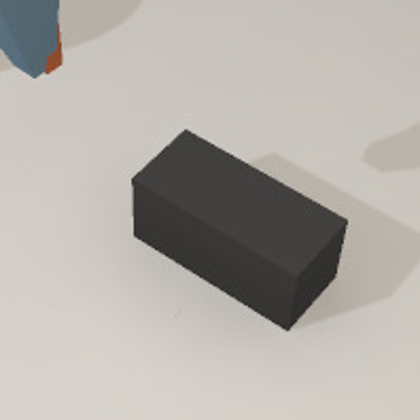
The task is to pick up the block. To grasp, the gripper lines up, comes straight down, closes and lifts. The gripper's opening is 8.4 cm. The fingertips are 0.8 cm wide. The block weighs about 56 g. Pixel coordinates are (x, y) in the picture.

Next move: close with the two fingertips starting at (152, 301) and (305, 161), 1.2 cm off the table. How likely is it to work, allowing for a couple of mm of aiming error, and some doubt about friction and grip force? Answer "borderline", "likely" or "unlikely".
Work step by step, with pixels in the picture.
Way in: clear.
The fingers overlap it by 1.9 cm from their tips.
Width at the pads: 2.9 cm
Once gripped, the pads press on it head-on.
Weight: about 56 g
Center of mass: (235, 228), 0.2 cm horizontally from the middle of where it's gripped
The pads can hold that.
Answer: likely
